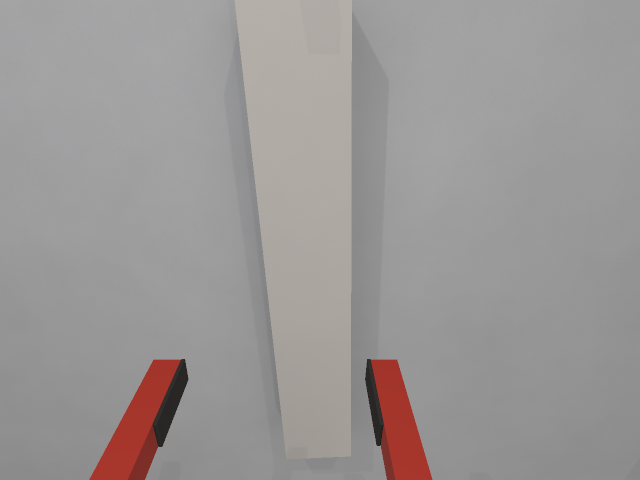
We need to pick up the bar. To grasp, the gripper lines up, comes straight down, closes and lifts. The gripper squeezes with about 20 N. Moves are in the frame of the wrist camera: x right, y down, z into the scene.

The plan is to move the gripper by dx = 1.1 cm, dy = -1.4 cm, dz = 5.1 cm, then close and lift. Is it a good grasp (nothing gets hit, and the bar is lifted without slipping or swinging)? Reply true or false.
false

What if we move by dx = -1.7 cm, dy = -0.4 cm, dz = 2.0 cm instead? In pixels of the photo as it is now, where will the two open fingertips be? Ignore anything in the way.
(160, 340) and (315, 341)

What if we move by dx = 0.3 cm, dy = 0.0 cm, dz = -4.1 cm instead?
(134, 433) and (402, 432)
